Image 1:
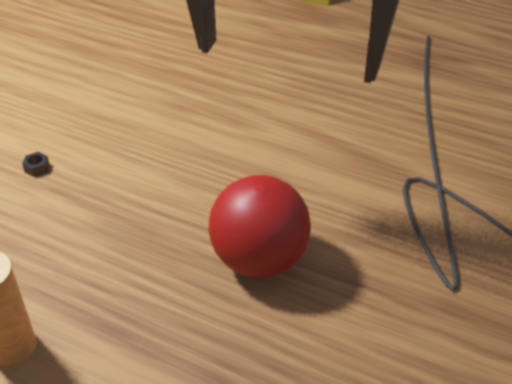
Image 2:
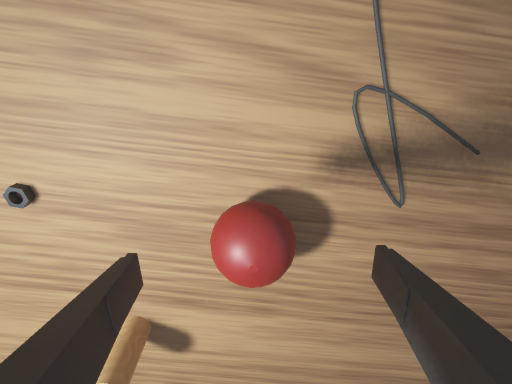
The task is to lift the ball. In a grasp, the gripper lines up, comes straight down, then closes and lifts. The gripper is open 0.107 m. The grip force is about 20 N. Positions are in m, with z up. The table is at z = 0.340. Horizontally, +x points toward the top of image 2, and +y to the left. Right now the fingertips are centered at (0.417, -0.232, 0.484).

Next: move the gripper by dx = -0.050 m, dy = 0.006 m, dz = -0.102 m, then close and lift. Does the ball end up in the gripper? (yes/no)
yes

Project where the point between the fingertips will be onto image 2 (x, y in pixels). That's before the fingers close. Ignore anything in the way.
(247, 244)

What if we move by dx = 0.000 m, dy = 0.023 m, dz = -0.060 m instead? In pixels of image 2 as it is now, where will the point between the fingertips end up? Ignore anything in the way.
(219, 210)

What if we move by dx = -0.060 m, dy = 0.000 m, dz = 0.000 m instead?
(256, 359)

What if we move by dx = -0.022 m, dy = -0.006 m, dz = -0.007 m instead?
(269, 293)

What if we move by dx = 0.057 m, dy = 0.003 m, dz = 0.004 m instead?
(250, 145)

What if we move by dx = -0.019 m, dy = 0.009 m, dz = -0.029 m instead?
(241, 263)

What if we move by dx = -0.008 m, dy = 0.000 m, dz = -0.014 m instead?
(256, 262)

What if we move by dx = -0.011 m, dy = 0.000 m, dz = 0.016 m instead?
(257, 310)

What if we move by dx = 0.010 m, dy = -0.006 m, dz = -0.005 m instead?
(269, 239)
